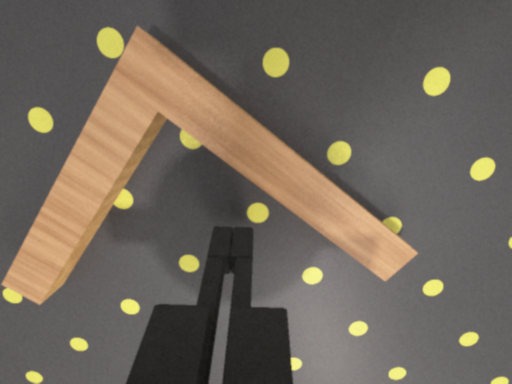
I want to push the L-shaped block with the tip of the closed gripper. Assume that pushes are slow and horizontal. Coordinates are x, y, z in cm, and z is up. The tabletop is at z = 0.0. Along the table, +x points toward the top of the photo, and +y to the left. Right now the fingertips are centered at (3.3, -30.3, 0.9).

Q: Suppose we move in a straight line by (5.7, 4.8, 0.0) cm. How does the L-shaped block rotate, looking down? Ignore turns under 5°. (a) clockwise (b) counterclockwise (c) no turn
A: c

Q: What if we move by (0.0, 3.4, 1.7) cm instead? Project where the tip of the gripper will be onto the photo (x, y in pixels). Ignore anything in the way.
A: (140, 257)

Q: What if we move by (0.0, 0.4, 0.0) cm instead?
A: (225, 236)

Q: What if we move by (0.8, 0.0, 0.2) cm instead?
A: (232, 222)
